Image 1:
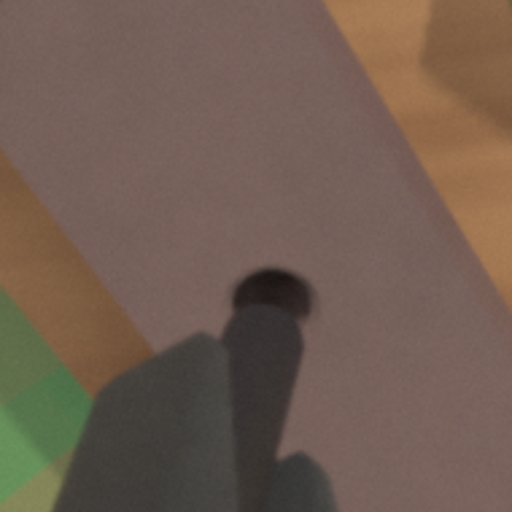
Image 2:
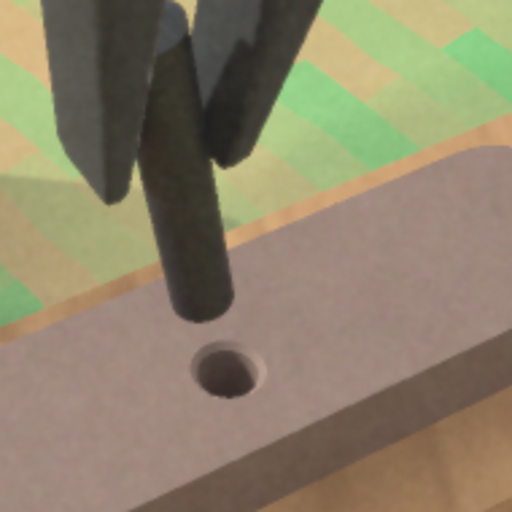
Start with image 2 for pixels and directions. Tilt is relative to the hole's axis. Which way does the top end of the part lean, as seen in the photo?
Left
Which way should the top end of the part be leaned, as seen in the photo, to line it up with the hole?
Right
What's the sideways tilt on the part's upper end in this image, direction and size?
Left, 10°
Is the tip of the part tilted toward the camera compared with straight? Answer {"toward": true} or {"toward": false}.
{"toward": false}
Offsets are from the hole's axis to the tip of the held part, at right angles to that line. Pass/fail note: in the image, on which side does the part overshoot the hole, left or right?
Left
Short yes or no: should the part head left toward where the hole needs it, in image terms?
No
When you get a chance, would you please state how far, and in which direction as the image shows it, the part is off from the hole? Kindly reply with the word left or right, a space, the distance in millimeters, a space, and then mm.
left 3.3 mm
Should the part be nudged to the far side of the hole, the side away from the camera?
Yes
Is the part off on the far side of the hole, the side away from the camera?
No
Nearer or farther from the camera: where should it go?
farther
